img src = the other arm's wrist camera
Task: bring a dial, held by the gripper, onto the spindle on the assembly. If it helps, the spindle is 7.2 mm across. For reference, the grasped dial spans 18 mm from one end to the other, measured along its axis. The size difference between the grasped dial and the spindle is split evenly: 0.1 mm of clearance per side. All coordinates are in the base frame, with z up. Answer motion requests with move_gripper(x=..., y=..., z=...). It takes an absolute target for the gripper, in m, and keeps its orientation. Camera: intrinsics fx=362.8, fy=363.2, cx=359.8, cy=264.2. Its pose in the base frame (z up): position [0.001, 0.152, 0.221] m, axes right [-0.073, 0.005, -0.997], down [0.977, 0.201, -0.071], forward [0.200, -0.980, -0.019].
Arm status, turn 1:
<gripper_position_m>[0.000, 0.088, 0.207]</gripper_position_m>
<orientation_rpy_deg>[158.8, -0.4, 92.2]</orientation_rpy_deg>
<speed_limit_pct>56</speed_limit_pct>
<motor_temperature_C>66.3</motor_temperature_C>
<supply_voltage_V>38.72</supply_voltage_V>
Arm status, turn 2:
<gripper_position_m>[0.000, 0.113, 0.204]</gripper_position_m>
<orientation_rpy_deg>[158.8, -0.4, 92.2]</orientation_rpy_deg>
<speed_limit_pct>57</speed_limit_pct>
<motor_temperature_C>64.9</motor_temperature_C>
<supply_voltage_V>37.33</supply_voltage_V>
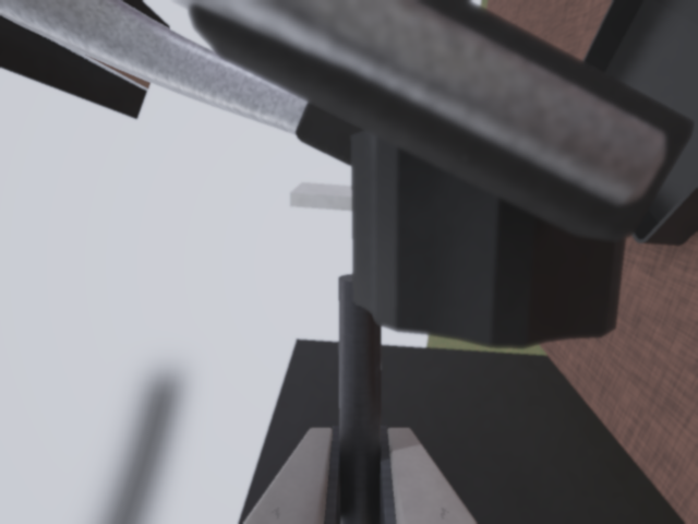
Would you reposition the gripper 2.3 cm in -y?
move_gripper(x=0.000, y=0.090, z=0.204)

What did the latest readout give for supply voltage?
37.33 V
